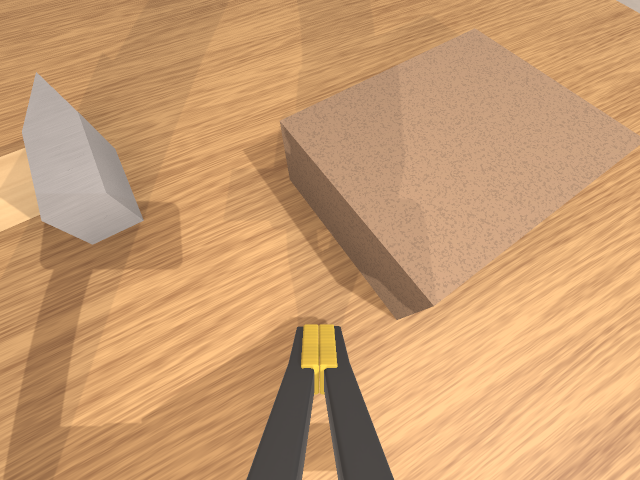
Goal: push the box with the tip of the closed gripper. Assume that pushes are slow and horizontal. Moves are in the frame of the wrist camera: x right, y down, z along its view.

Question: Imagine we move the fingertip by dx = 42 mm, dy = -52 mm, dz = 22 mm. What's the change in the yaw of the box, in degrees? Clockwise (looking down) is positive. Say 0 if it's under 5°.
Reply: 0
